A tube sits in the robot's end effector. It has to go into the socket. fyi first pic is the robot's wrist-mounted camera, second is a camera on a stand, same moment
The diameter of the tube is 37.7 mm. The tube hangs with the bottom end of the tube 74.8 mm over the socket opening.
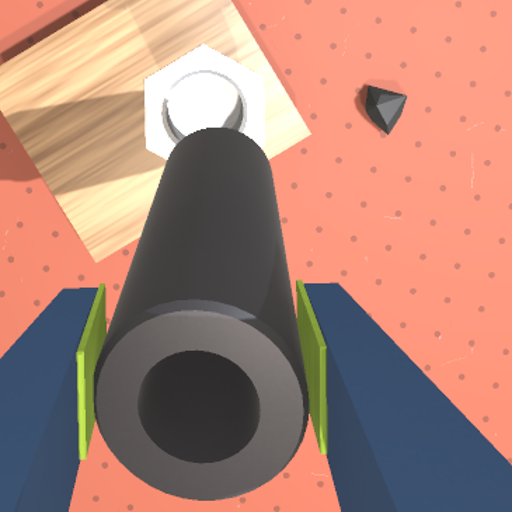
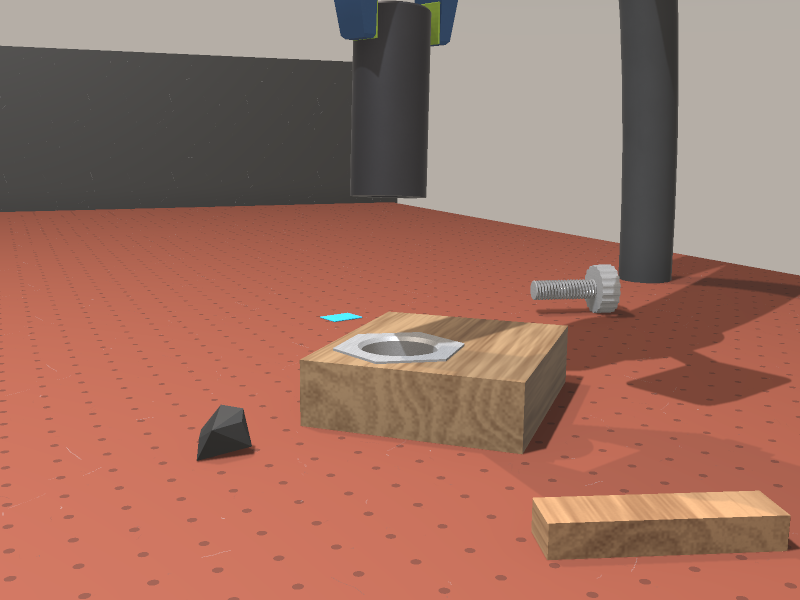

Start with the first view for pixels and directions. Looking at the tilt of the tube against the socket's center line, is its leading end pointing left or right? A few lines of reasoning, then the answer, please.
Leading end at [218, 179]
50 mm back along its center line: [210, 266]
If it were straight, that would be at [226, 252]
The difference has a component of 15.7 px left
At about 4.03 px/mm, that's 15.7 / 4.03 = 3.9 mm
Its tail end leans asin(3.9 / 50) = 4° that way, so its leading end points right
Answer: Right
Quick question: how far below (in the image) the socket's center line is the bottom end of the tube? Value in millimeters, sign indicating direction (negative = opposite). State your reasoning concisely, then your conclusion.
Leading end at [218, 179], socket at [204, 112]
Gap along the axis ≈ 74.8 mm
Pushed straight in, it lands at [211, 124]
Its miss has a component of 11.9 px toward the bottom of the picture
Scale that way ≈ 2.02 px/mm
Offset = 11.9 / 2.02 = 5.9 mm
Answer: 5.9
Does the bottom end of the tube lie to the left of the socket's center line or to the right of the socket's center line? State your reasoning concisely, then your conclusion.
Leading end at [218, 179], socket at [204, 112]
Gap along the axis ≈ 74.8 mm
Pushed straight in, it lands at [211, 124]
Its miss has a component of 6.9 px right
Scale that way ≈ 2.03 px/mm
Offset = 6.9 / 2.03 = 3.4 mm
Answer: Right
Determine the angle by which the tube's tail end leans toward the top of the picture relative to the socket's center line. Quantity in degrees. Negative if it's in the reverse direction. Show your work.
Leading end at [218, 179]
50 mm back along its center line: [210, 266]
If it were straight, that would be at [226, 252]
The difference has a component of 14.0 px toward the bottom of the picture
At about 3.96 px/mm, that's 14.0 / 3.96 = 3.5 mm
Its tail end leans asin(3.5 / 50) = 4° that way, so its leading end points toward the top of the picture
Answer: -4
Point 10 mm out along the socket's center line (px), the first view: [205, 117]
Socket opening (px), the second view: [399, 345]
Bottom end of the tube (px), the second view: [388, 196]
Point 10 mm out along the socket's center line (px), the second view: [399, 326]
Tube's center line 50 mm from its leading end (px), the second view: [390, 93]
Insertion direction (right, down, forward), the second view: [-0.01, 0.98, 0.18]
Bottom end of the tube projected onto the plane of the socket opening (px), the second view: [387, 344]
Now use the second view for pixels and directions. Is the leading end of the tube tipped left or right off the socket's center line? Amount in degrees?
Left, 1°
